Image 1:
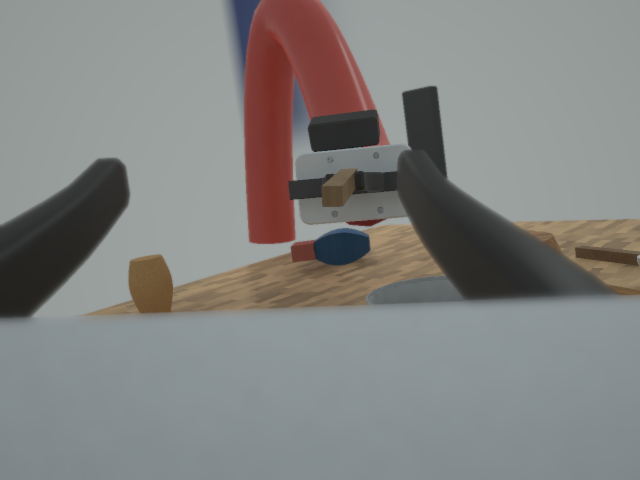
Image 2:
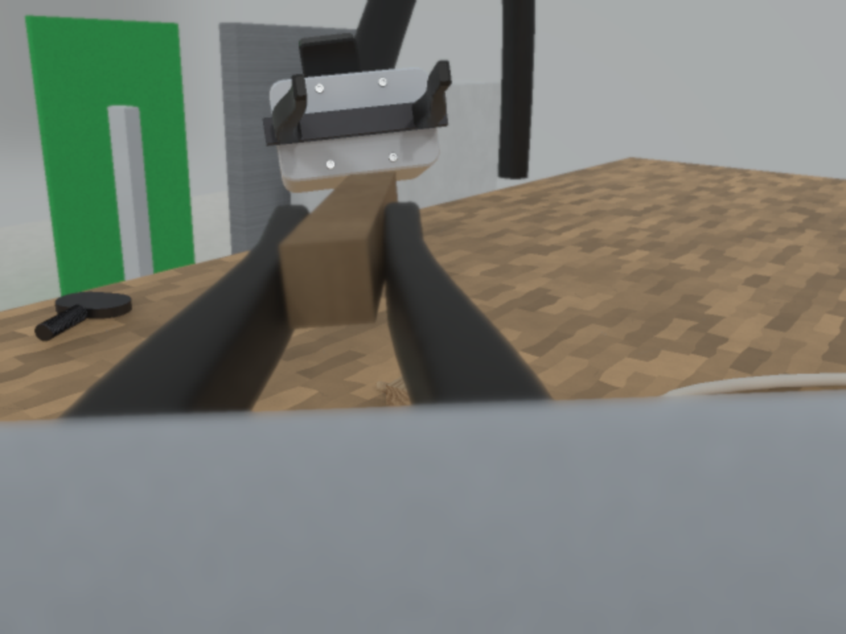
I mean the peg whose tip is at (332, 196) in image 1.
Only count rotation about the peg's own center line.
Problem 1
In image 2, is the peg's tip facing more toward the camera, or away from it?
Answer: away
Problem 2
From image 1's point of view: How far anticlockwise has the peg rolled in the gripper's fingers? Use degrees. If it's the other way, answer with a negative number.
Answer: -3
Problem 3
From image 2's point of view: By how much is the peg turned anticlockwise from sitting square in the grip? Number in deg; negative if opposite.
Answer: 3
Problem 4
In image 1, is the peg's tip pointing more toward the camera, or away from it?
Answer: toward
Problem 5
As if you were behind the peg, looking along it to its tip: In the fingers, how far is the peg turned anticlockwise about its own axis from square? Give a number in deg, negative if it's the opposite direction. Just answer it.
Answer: 3
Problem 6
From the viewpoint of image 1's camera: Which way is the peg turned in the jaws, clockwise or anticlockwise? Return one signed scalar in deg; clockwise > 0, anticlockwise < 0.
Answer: 3
